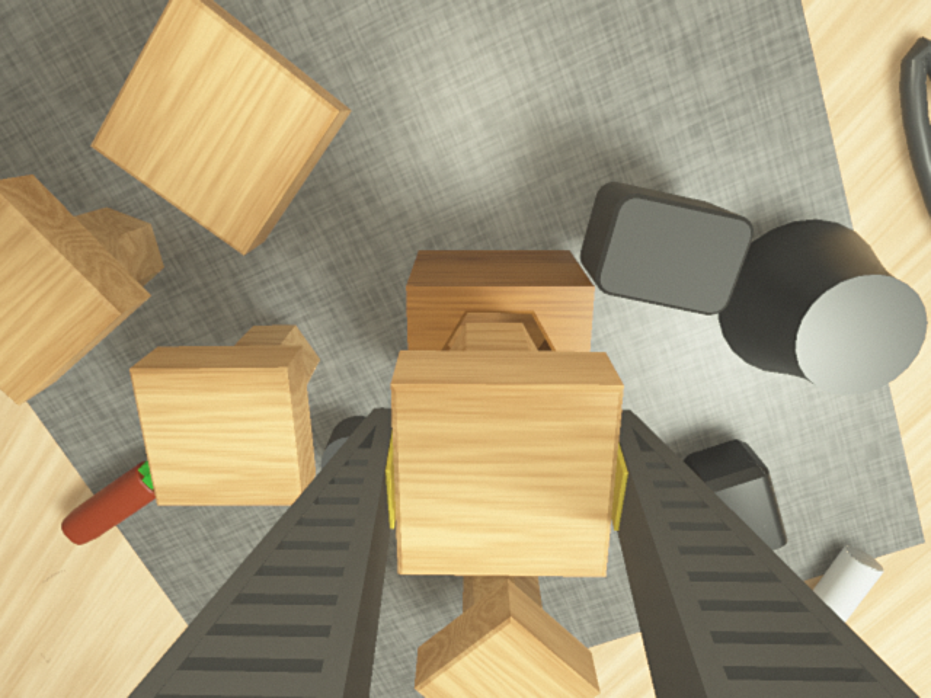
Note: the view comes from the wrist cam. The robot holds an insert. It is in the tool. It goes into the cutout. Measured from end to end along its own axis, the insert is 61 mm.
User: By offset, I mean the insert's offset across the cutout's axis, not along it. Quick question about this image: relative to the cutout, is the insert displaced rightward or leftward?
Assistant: It's displaced leftward.
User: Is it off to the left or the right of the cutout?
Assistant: left
